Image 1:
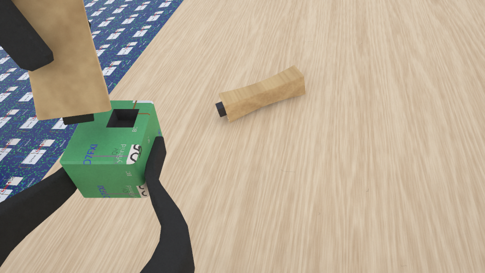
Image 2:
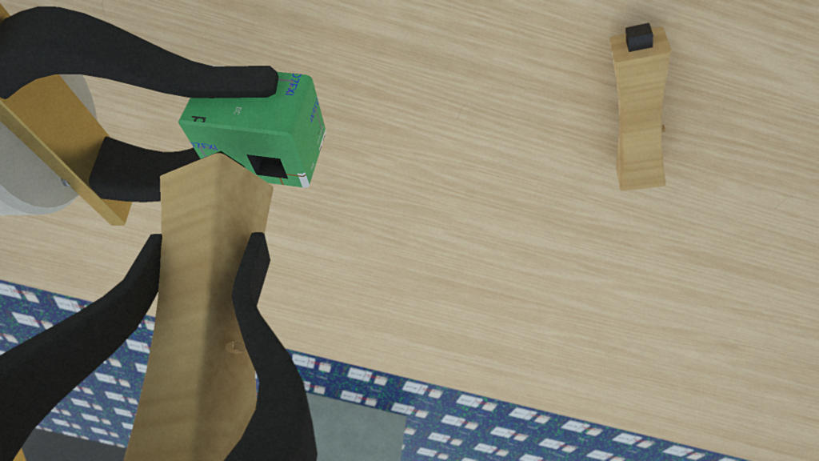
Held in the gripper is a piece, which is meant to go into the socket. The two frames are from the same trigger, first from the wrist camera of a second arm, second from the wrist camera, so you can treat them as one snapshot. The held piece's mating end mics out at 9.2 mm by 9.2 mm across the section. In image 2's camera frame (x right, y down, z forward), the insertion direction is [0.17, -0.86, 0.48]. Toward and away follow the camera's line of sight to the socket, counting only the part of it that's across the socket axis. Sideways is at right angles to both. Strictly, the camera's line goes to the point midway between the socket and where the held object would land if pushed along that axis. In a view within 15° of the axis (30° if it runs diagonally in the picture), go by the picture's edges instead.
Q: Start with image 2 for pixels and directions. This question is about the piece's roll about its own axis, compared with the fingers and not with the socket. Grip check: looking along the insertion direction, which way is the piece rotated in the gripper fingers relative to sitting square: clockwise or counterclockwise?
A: Counterclockwise

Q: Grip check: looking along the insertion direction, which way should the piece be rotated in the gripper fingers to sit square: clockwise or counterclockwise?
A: Clockwise

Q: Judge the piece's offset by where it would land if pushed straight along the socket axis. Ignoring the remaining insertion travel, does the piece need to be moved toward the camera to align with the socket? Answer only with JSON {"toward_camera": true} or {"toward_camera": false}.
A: {"toward_camera": false}

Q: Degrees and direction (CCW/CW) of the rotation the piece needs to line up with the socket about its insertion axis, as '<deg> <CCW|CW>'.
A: 24 CW

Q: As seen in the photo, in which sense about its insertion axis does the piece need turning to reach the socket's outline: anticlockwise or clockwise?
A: clockwise

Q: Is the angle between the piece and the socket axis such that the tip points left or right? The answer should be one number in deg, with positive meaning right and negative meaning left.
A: -14

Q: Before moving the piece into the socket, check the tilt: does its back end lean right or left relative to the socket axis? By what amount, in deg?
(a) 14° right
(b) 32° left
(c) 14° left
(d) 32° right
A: a
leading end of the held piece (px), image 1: (79, 117)
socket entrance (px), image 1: (123, 117)
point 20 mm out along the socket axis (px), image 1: (106, 75)
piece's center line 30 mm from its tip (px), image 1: (57, 29)
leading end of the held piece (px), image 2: (220, 163)
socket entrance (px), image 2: (267, 166)
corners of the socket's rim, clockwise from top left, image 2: (246, 154), (280, 158), (288, 178), (256, 174)
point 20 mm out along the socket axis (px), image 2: (246, 224)
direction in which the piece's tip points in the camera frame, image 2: [-0.08, -0.90, 0.43]
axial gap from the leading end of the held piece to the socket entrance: 8 mm
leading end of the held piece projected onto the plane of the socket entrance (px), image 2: (230, 140)
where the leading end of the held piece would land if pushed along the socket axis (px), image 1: (87, 132)

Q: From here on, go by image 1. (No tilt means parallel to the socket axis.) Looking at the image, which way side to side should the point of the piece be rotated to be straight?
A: Right

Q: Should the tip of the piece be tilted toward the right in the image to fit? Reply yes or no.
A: yes
